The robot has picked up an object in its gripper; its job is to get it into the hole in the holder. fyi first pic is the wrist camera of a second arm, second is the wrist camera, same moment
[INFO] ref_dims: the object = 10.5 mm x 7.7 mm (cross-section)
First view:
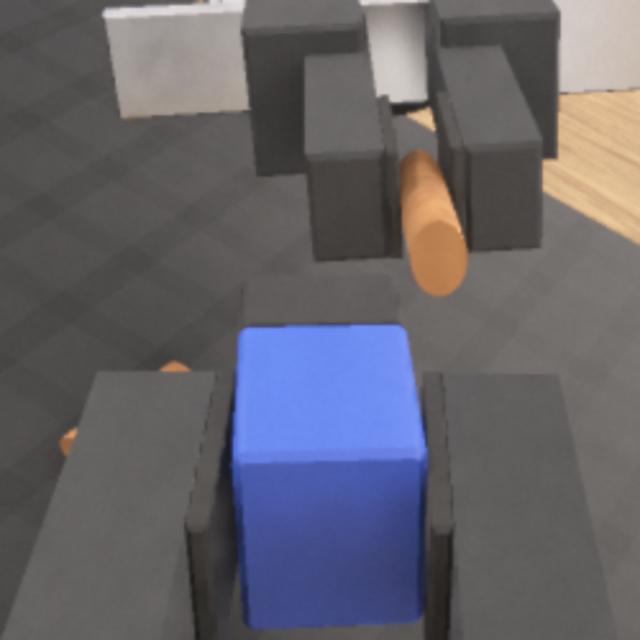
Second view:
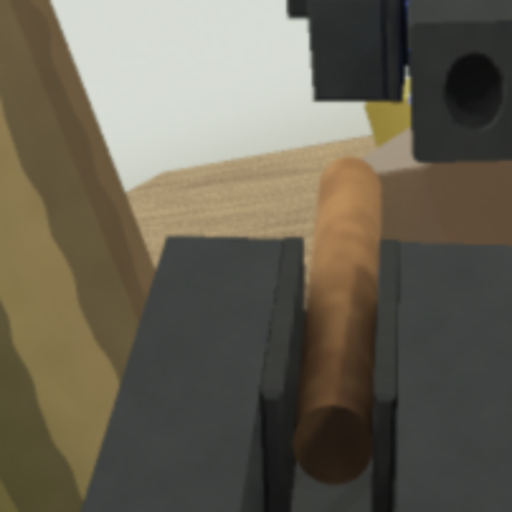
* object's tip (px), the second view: (350, 194)
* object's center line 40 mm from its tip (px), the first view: (420, 187)
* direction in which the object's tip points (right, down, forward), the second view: [-0.02, -0.64, 0.76]
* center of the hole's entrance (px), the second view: (474, 93)
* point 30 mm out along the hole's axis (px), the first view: (315, 250)
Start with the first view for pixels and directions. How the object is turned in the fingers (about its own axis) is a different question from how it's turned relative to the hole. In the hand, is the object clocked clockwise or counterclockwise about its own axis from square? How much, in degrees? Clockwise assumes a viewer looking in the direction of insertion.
counterclockwise, 1°
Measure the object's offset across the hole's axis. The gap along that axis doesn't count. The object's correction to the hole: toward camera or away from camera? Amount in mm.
Toward camera, 3.2 mm.
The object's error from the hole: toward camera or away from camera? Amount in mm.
Away from camera, 3.2 mm.
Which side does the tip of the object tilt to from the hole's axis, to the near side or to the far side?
near side
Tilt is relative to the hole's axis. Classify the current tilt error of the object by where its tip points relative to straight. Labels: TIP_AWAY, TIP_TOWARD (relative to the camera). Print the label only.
TIP_TOWARD
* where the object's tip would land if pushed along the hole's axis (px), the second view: (354, 103)
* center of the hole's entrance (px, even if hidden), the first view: (321, 355)
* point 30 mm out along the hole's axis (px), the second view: (488, 188)
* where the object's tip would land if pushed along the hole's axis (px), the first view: (463, 359)
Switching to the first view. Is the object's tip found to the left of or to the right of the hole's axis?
right
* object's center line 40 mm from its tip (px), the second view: (334, 423)
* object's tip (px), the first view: (439, 258)
